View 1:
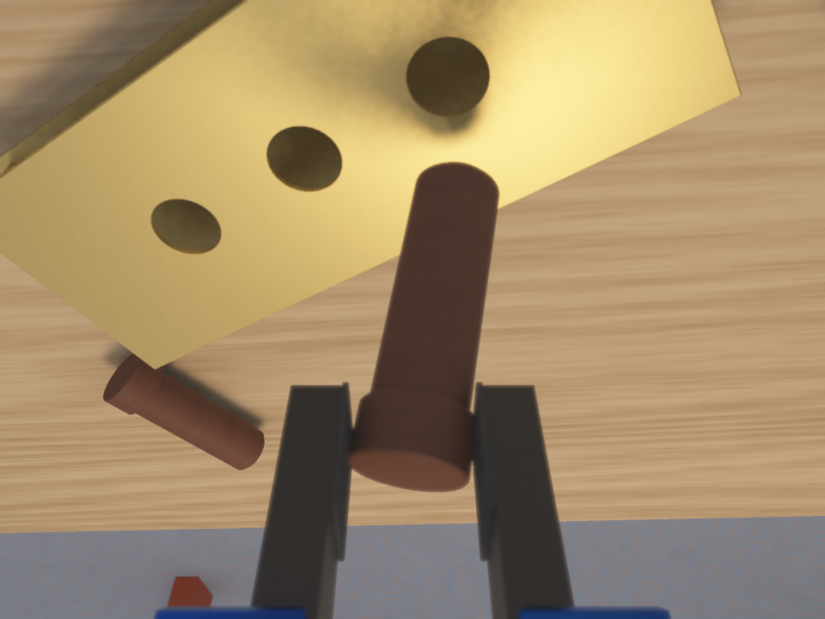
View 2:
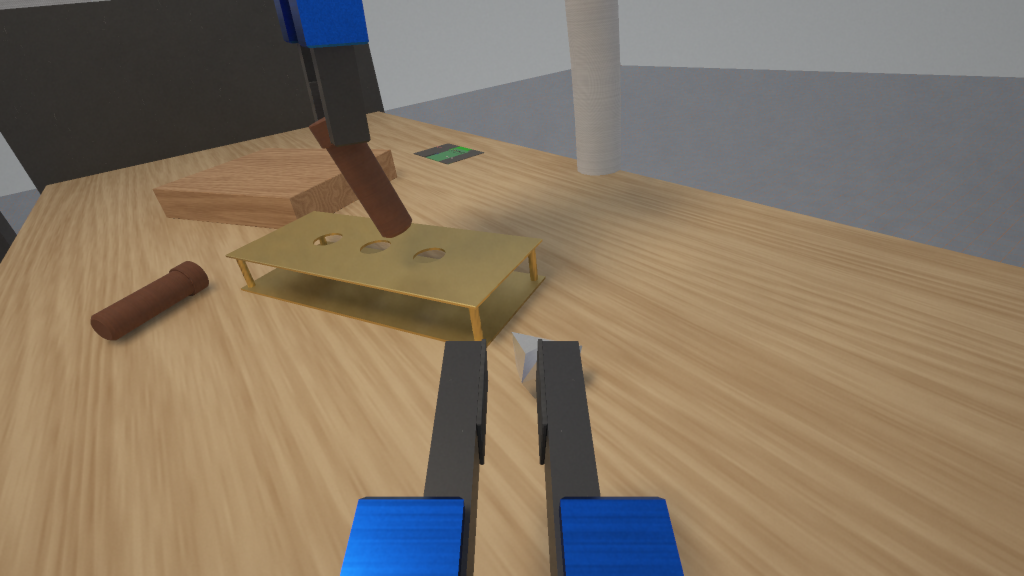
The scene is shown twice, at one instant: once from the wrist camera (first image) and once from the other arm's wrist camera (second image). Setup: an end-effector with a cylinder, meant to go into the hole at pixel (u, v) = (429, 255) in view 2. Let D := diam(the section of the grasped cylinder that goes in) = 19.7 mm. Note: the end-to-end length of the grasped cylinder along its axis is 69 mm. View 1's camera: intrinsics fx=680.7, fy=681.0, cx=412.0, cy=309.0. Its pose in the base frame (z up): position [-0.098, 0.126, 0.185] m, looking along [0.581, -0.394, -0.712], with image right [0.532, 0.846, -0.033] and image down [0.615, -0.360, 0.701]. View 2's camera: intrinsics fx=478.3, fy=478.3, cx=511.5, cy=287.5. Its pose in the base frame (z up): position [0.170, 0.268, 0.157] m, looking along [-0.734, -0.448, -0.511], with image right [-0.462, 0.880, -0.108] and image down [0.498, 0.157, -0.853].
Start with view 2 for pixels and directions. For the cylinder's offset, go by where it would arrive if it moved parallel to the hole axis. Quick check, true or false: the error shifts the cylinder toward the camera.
True
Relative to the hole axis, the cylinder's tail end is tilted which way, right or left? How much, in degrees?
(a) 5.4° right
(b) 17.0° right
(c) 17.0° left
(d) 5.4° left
c
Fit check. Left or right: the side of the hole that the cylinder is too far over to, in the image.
Left
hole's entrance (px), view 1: [447, 78]
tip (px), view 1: [458, 184]
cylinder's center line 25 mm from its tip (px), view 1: [442, 274]
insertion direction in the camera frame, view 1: [0.03, -0.70, 0.71]
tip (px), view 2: [398, 230]
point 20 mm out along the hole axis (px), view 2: [422, 225]
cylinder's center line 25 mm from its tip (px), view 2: [375, 192]
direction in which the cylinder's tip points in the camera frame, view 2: [0.40, 0.78, 0.48]
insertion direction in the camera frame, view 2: [0.11, 0.85, 0.51]
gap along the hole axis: 22 mm
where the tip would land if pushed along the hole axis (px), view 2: [407, 264]
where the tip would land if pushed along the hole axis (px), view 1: [457, 134]
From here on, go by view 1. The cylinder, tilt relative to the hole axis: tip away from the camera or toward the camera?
toward
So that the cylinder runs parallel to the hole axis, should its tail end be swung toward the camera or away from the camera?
toward
